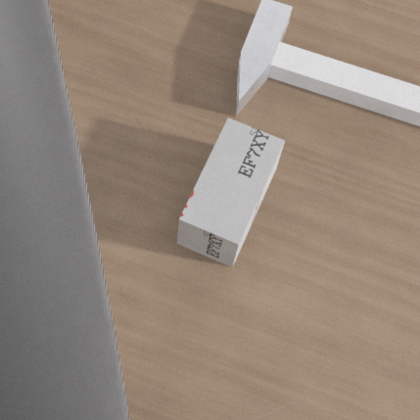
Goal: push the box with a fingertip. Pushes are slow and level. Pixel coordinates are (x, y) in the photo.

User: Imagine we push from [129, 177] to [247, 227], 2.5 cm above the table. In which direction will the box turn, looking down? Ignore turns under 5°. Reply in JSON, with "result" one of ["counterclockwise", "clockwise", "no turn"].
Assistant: {"result": "counterclockwise"}
